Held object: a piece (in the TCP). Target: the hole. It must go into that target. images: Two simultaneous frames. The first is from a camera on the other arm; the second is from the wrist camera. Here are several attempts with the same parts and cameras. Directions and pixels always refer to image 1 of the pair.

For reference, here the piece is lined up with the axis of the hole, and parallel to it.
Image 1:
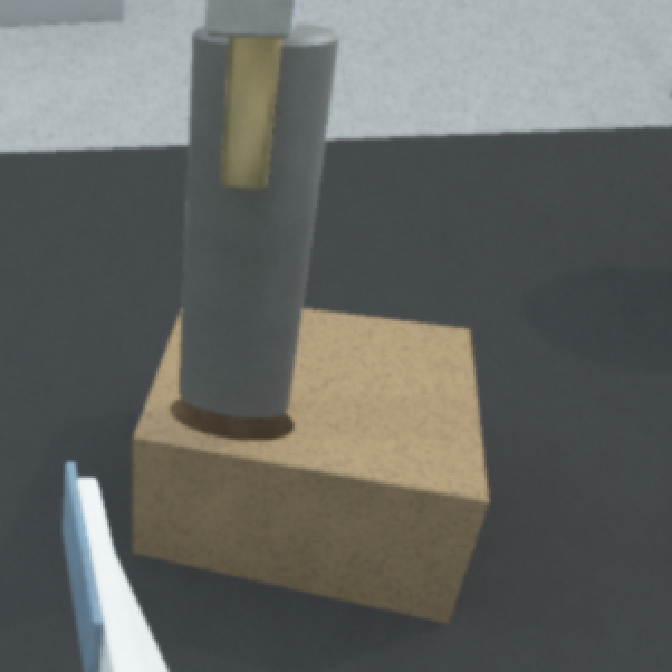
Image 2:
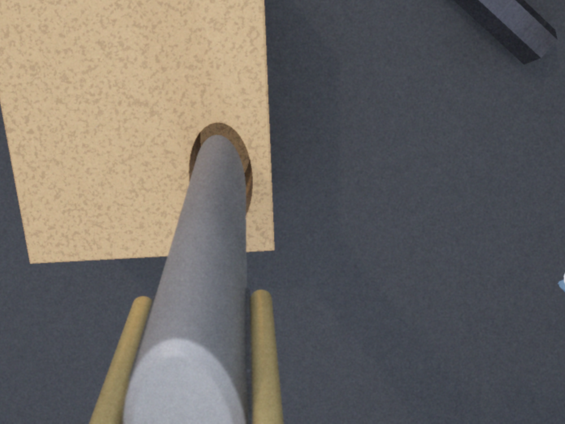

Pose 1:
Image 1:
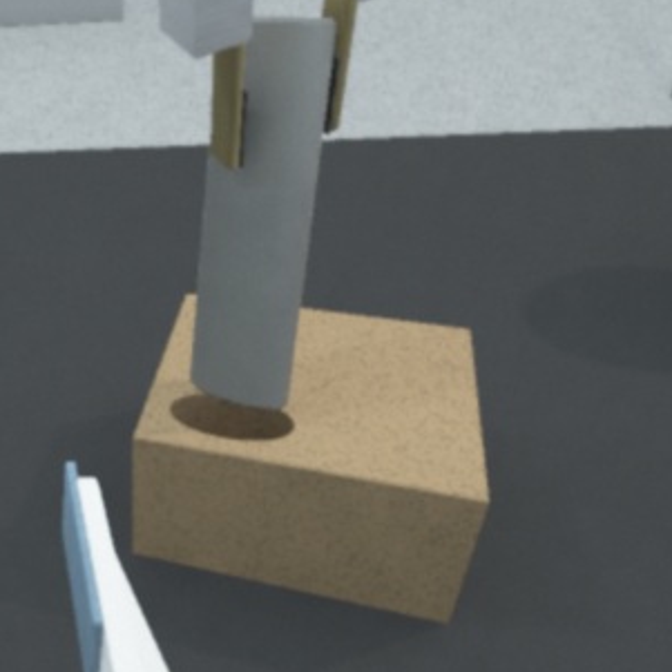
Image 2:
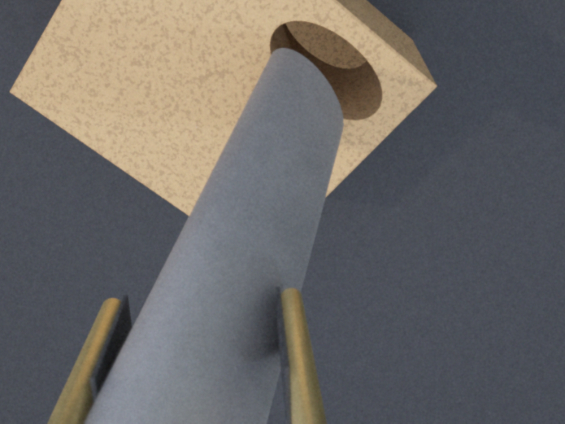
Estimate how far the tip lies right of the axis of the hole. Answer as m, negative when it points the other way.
0.0009

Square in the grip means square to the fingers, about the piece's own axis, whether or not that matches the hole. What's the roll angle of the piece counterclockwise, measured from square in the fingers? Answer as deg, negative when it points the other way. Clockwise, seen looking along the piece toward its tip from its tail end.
31

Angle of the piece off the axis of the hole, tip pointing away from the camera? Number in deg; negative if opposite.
-16

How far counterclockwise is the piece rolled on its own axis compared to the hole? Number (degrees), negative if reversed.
-22

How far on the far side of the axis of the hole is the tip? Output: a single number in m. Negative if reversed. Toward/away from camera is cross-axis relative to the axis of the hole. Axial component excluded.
0.0066

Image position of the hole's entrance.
(231, 416)

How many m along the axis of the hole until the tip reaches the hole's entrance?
0.0022 m

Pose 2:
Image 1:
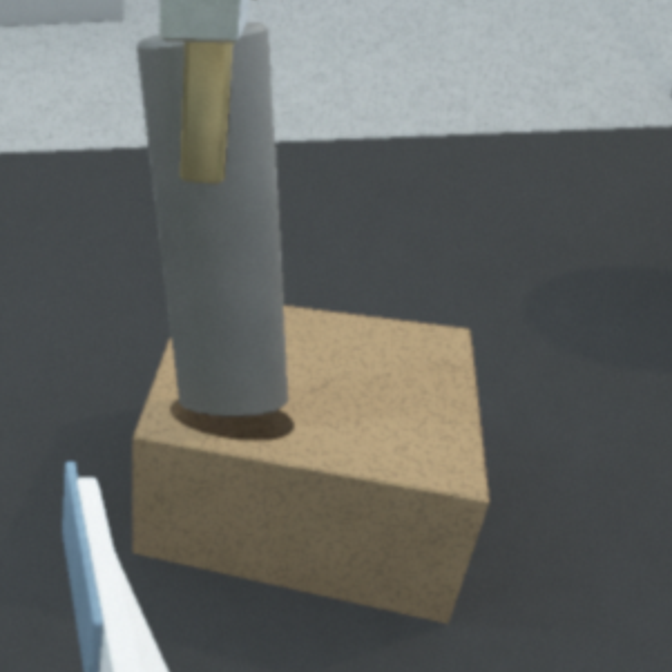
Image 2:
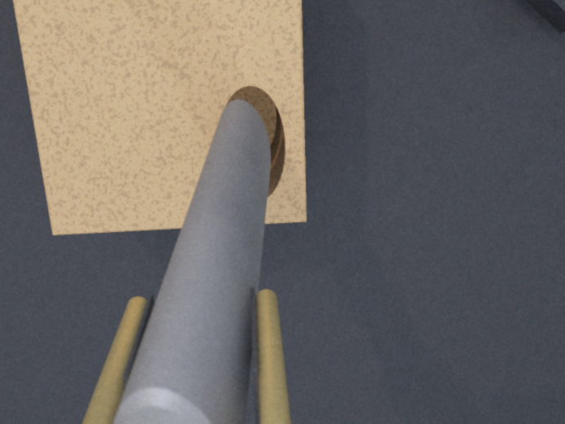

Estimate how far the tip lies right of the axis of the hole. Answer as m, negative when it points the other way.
0.0002

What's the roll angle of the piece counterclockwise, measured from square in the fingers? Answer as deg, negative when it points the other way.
4

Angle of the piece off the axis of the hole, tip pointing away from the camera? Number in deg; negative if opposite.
-6

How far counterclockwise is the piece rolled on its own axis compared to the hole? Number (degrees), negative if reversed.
4

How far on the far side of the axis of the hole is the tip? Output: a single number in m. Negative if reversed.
0.0021

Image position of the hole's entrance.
(231, 416)

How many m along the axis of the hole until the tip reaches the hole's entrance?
0.0026 m

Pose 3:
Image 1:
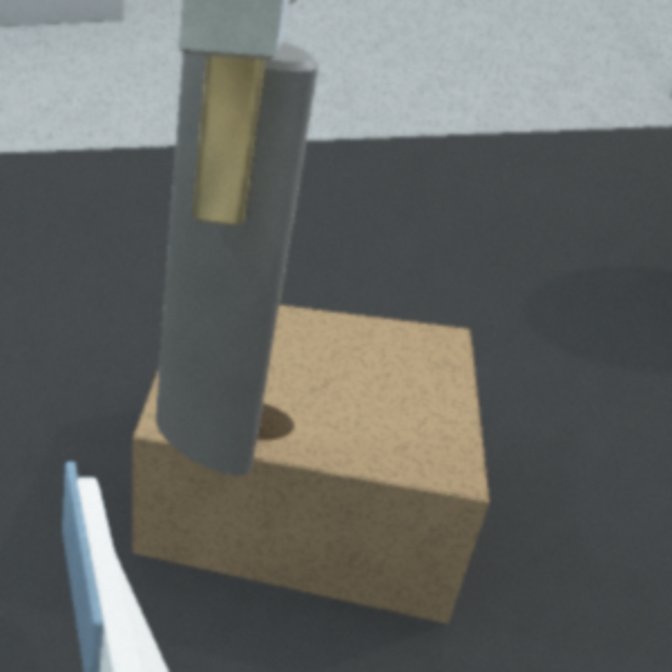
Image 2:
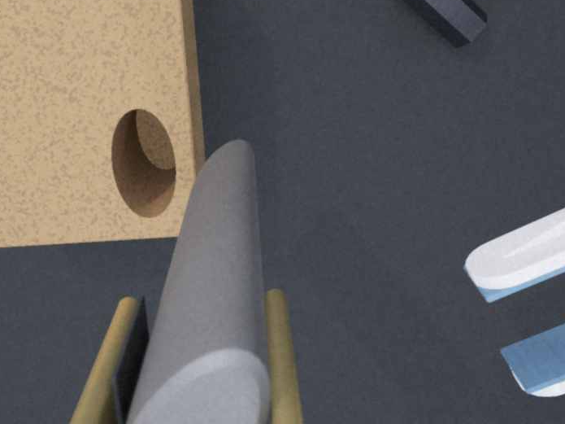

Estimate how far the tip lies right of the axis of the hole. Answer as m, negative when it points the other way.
-0.0067

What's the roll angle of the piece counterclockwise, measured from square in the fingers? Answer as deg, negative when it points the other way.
-32

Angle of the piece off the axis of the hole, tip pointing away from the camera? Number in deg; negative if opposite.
-1

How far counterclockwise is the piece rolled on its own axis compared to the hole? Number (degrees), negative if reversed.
-32

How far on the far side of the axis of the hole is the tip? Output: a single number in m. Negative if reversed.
-0.0209

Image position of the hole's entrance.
(231, 416)

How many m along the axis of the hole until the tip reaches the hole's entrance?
0.0080 m

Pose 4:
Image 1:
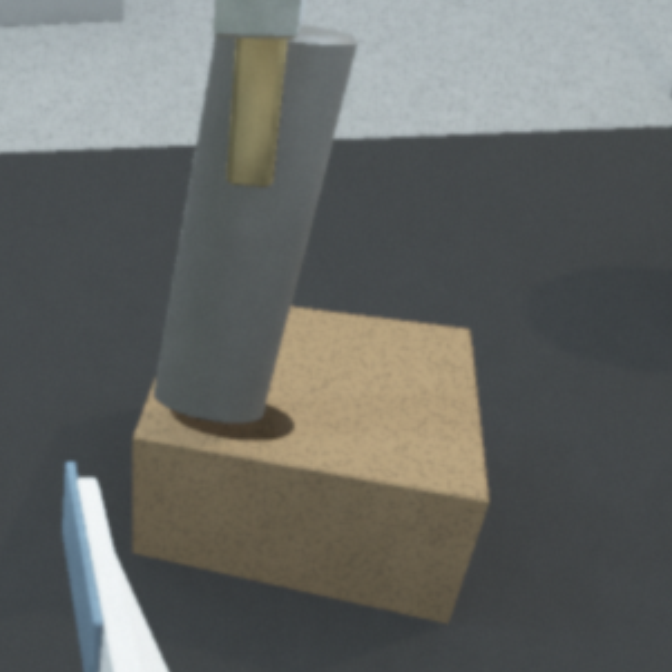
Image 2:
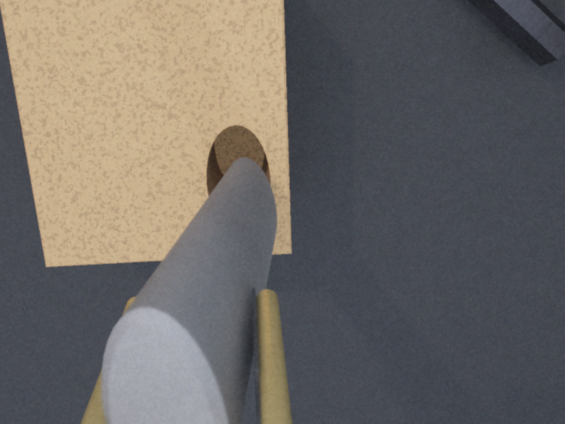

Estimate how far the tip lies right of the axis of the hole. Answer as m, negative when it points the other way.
-0.0063

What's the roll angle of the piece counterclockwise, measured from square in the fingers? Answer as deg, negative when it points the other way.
7

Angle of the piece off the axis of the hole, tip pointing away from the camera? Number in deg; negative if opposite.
-6

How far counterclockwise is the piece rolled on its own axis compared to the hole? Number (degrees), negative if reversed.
7

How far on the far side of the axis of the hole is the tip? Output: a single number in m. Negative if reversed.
-0.0025

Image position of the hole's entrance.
(231, 416)

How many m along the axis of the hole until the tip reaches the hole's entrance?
0.0044 m

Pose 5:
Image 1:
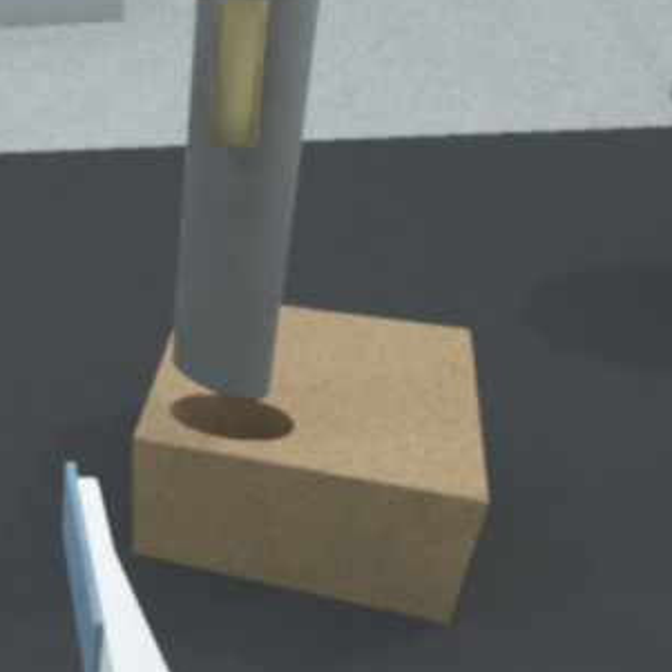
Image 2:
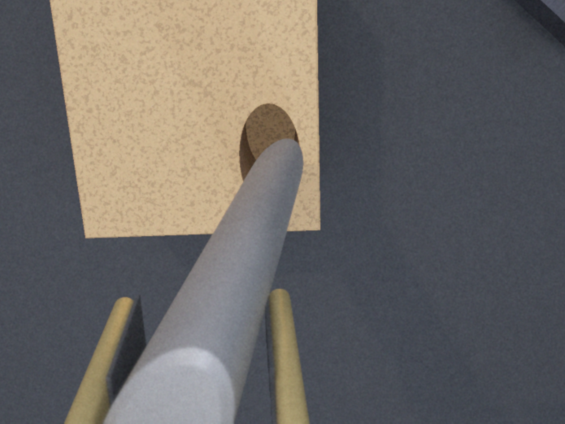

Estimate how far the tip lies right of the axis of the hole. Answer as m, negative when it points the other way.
-0.0039

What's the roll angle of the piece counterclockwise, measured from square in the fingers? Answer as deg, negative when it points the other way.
-27

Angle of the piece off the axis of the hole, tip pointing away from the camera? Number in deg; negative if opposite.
-8

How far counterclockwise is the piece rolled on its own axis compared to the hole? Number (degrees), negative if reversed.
-27

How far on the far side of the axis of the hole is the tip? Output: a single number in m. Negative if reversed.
0.0001

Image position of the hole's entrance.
(231, 416)

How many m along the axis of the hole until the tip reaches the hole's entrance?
0.0119 m
